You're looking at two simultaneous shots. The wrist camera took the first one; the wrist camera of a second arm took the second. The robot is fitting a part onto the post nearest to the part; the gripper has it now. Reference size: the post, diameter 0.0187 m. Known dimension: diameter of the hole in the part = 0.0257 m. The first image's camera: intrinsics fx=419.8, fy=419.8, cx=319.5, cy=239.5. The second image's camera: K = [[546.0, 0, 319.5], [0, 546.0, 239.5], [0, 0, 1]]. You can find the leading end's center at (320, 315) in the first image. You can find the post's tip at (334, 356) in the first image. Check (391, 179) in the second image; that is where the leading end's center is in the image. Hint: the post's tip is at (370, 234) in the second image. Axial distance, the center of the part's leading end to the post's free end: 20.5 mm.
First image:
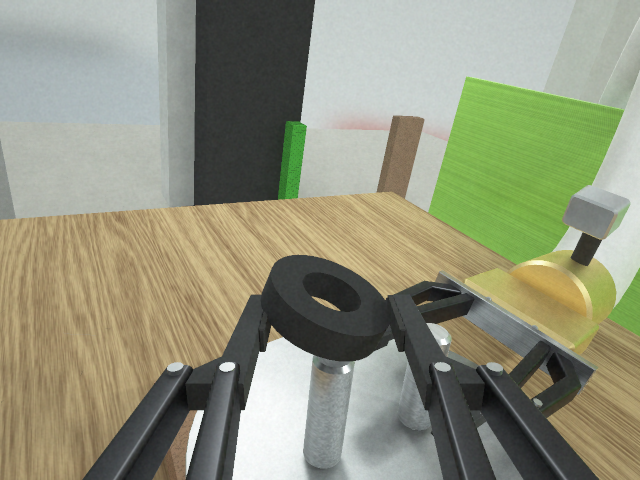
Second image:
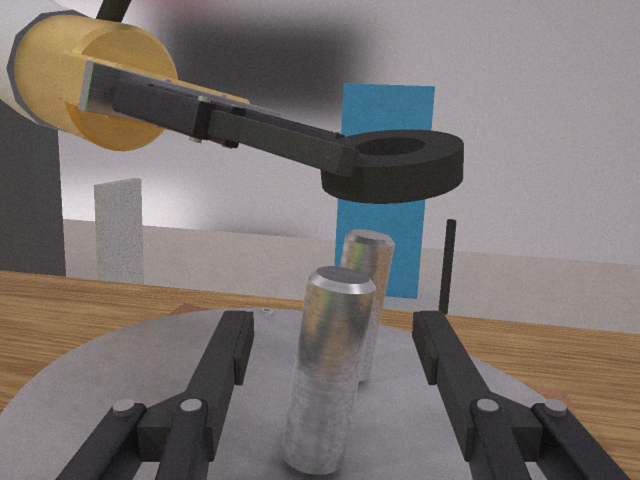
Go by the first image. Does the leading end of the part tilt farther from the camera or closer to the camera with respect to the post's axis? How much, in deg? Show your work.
Leading end at (320, 315)
10 mm back along its center line: (329, 296)
If it were straight, that would be at (322, 294)
The difference has a component of 0.5 px closer to the camera
At about 1.17 px/mm, that's 0.5 / 1.17 = 0.4 mm
Its rear end leans asin(0.4 / 10) = 2° that way, so its leading end points farther from the camera
Answer: Farther, 2°
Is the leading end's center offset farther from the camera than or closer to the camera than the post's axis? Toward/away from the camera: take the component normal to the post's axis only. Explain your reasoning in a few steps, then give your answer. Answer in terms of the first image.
The first image: leading end at (320, 315), post at (334, 356)
The second image: leading end at (391, 179), post at (370, 234)
Let g be the gap along the axis, d the offset away from the first image's camera, and s the offset to the right in the first image
s ≈ -7.9 mm
In the first image it looks 15.7 mm out along the axis: 0.81 g + 0.59 d + 0.02 s = 15.7
In the second image it looks 21.5 mm out along the axis: 0.98 g - 0.13 d - 0.16 s = 21.5
Solving: g = 20.5 mm, d = -1.2 mm
Answer: Closer
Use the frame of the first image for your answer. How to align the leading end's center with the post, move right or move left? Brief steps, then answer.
Leading end at (320, 315), post at (334, 356)
Gap along the axis ≈ 20.5 mm
Pushed straight on, it lands at (316, 356)
Its miss has a component of 18.1 px left
Scale that way ≈ 2.3 px/mm
Offset = 18.1 / 2.3 = 7.9 mm
Answer: Right
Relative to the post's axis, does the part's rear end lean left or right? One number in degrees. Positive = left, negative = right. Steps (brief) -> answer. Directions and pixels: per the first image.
Leading end at (320, 315)
10 mm back along its center line: (329, 296)
If it were straight, that would be at (322, 294)
The difference has a component of 7.1 px right
At about 2.45 px/mm, that's 7.1 / 2.45 = 2.9 mm
Its rear end leans asin(2.9 / 10) = 17° that way, so its leading end points left
Answer: -17
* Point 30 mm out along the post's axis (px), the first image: (341, 296)
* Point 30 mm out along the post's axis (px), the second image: (385, 153)
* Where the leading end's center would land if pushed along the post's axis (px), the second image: (381, 232)
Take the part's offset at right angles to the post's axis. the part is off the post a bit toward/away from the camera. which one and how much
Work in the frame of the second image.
away, 7.0 mm
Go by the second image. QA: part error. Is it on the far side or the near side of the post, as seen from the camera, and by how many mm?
Far side, 7.0 mm
